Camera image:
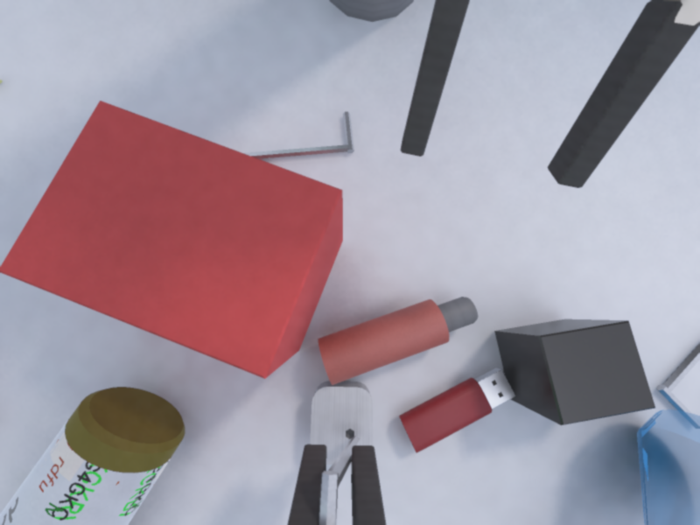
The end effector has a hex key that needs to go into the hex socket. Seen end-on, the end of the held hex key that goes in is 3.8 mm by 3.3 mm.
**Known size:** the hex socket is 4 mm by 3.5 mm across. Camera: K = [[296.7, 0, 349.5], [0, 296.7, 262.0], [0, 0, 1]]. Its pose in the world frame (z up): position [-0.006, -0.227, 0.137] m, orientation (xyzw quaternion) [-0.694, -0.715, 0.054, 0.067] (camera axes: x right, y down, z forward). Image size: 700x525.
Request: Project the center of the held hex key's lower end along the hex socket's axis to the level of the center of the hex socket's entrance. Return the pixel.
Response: (355, 437)
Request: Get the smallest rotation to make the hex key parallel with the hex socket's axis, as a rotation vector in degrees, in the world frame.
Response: [-9, 13, 0]
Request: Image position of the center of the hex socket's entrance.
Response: (349, 433)
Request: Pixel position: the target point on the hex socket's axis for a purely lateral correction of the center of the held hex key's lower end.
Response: (350, 437)
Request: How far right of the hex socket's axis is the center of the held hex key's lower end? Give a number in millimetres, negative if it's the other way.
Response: 2.1
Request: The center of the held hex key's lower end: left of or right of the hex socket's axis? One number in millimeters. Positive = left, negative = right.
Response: -2.1
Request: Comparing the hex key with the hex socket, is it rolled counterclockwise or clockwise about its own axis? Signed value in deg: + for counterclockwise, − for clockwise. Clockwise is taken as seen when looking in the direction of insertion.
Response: 0
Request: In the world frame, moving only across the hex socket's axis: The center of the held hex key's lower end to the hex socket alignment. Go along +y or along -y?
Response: -y
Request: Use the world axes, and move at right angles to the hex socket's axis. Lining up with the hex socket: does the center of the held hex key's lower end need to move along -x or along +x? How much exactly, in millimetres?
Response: 1.4 mm -x
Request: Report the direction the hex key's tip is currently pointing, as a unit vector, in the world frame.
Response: [0.22, 0.15, -0.96]
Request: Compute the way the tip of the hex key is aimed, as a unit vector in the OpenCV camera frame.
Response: [0.12, 0.38, 0.92]
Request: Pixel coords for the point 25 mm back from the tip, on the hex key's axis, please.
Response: (347, 454)
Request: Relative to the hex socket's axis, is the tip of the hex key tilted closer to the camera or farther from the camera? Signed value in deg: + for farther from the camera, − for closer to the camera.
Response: 14
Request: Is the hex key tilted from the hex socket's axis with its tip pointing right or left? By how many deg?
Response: 7 degrees right
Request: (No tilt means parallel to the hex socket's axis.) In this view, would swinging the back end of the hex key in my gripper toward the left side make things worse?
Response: Yes
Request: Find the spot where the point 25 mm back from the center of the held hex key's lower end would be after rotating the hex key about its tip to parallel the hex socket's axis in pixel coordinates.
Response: (359, 476)
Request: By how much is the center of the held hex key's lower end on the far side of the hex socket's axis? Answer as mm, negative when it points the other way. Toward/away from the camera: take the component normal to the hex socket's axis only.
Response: 1.6
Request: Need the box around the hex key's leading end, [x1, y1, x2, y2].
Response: [351, 435, 360, 446]
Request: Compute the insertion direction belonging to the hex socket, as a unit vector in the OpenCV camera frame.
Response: [-0.02, 0.17, 0.99]
